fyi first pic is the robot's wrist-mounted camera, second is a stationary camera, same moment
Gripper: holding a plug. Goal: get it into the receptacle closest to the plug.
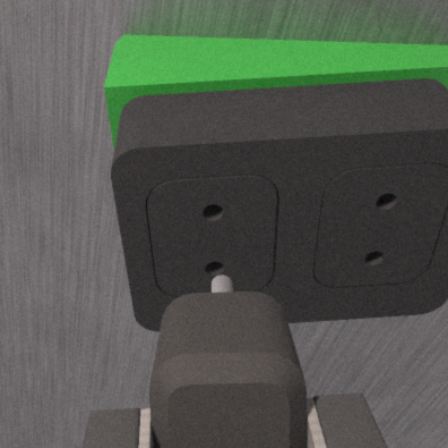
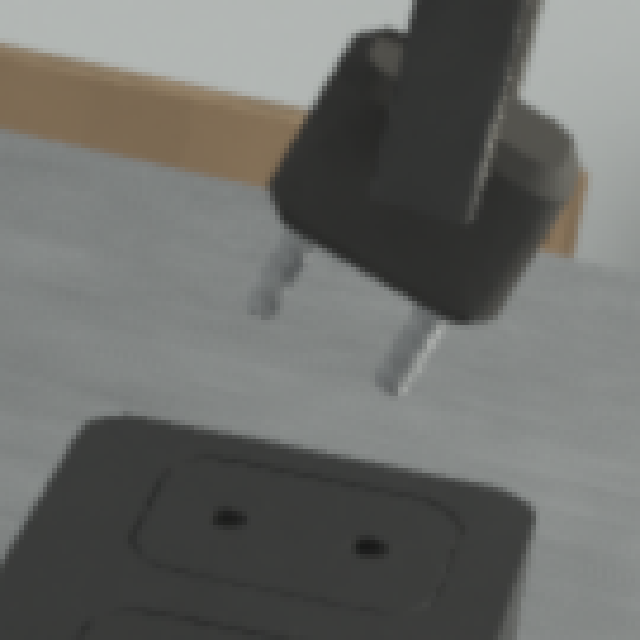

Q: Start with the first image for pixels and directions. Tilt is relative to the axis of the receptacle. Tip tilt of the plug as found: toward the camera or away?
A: As found, the tip is tilted 21° away from the camera.
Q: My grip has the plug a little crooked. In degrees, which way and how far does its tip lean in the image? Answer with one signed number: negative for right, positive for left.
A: -2°
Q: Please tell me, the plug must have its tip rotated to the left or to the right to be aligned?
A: To the left.
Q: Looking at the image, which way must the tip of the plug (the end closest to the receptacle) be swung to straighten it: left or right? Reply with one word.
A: left
